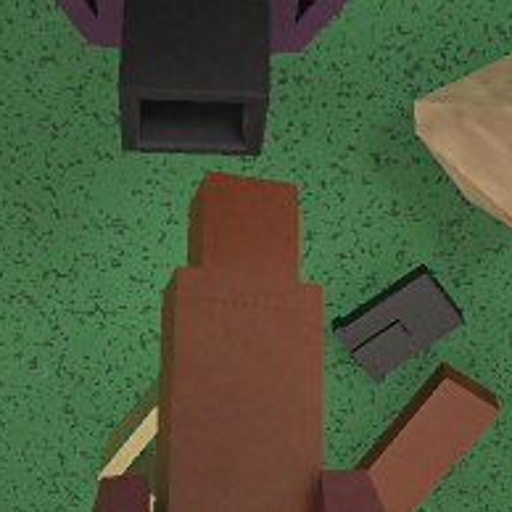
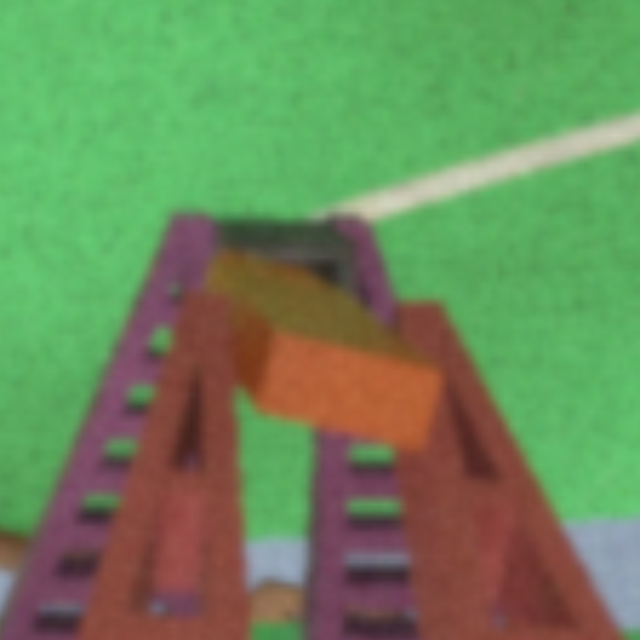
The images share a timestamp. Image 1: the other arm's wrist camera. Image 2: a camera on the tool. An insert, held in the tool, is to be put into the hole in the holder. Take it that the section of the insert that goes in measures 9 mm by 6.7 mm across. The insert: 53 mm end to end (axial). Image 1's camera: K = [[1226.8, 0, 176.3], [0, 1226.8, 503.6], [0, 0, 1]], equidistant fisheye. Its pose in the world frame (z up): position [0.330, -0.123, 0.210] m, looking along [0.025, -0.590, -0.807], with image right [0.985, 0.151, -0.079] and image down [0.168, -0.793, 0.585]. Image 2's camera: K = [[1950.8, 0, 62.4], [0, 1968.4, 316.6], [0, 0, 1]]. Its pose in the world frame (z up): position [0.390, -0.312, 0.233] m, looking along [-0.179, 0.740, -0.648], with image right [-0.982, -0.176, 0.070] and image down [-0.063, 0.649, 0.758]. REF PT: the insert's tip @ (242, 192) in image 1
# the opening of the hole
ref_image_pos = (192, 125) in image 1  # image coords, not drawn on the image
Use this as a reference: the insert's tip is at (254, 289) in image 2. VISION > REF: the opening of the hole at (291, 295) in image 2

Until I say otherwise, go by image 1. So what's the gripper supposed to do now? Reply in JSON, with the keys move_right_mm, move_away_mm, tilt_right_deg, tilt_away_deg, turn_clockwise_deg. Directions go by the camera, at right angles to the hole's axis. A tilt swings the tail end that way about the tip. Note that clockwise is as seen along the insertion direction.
{"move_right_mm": -5.0, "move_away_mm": -1.7, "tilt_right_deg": 0, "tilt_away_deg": 0, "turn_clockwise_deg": -12}
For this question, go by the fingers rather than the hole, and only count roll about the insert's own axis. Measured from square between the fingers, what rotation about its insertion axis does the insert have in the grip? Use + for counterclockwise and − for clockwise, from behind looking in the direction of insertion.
-12°
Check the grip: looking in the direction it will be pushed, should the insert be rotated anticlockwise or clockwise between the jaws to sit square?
It should be rotated anticlockwise between the jaws.
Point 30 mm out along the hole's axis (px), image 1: (182, 419)
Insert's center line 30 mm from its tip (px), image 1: (237, 496)
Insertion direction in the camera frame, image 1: [0.03, -0.97, 0.24]
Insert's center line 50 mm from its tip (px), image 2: (343, 385)
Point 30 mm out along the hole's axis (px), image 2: (343, 345)
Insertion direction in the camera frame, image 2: [-0.04, -0.16, 0.99]
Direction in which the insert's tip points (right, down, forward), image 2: [-0.04, -0.16, 0.99]
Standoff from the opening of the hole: 0.64 cm
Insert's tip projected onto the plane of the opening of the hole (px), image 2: (246, 280)
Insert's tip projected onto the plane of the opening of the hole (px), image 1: (243, 135)
